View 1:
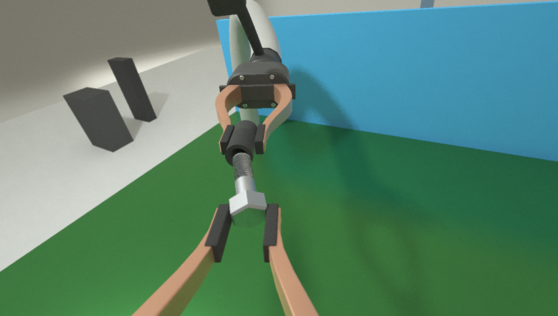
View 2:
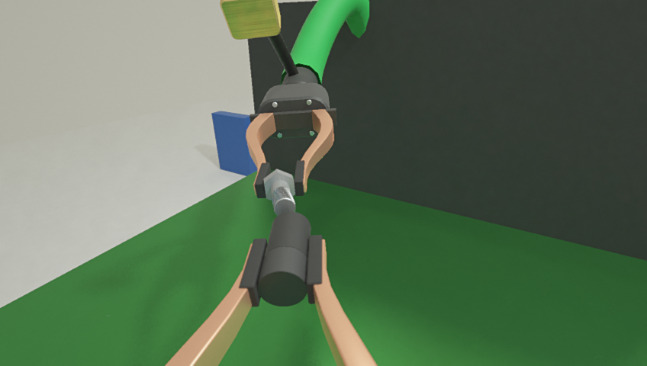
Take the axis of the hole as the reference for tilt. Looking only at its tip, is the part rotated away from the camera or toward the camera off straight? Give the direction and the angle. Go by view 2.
Toward the camera, 13.5°
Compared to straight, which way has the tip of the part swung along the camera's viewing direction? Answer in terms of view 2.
Toward the camera
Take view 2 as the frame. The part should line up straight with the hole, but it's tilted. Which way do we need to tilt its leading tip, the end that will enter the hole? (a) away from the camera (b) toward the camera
a
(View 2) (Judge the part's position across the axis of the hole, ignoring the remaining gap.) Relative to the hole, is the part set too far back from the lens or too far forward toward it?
Too far forward toward the lens, 3.7 mm.
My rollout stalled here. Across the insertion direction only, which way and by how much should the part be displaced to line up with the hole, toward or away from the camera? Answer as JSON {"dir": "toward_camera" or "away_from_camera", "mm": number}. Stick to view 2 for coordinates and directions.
{"dir": "away_from_camera", "mm": 3.7}
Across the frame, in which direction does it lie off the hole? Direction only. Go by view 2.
left
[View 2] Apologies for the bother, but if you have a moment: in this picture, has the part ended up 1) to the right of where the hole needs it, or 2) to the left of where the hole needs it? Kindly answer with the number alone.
2
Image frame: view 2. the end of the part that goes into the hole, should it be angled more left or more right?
left
